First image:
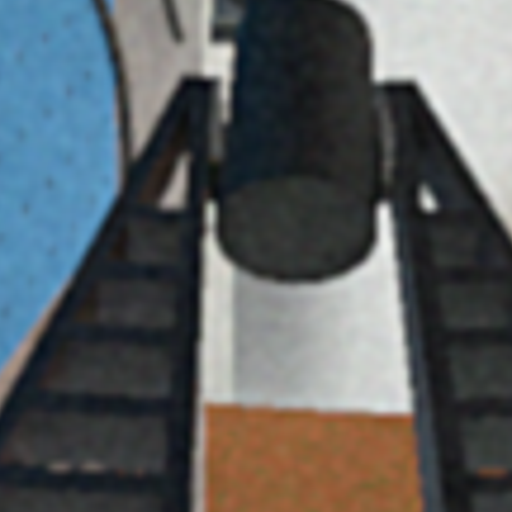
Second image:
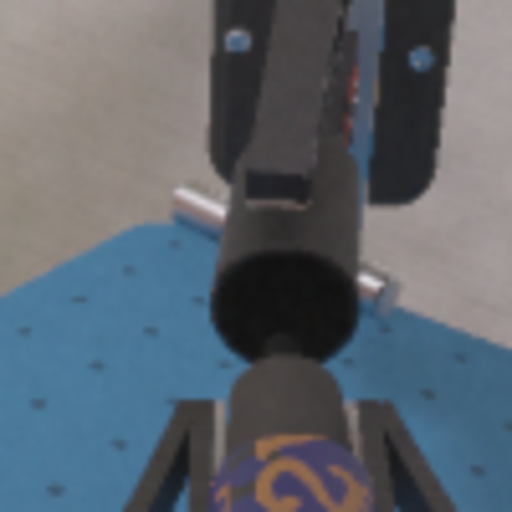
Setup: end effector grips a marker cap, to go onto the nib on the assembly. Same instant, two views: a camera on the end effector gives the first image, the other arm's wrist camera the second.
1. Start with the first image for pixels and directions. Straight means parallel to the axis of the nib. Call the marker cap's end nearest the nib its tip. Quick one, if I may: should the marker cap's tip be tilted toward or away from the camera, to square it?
Toward
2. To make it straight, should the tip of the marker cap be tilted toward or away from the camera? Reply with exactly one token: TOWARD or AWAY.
TOWARD
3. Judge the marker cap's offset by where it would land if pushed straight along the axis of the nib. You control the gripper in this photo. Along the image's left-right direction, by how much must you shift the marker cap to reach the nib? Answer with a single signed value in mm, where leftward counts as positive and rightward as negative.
+4.6 mm
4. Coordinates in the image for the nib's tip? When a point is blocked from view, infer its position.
x=267, y=35
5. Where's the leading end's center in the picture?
x=303, y=42
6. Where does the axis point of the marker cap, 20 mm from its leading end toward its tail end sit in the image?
x=299, y=152
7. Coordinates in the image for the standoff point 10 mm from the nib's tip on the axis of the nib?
x=265, y=92
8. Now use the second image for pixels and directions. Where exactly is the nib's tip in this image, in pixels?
x=282, y=347
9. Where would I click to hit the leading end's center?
x=284, y=311
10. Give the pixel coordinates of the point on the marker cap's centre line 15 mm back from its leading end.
x=290, y=247
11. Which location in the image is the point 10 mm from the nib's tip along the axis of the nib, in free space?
x=280, y=300
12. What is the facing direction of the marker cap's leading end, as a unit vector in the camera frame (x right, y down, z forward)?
[-0.08, 0.39, -0.92]
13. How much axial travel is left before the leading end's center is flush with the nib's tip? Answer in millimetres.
0.9 mm
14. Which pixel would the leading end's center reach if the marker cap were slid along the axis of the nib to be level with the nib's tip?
x=284, y=315
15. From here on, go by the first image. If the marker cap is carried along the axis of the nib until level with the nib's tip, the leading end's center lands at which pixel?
x=303, y=36
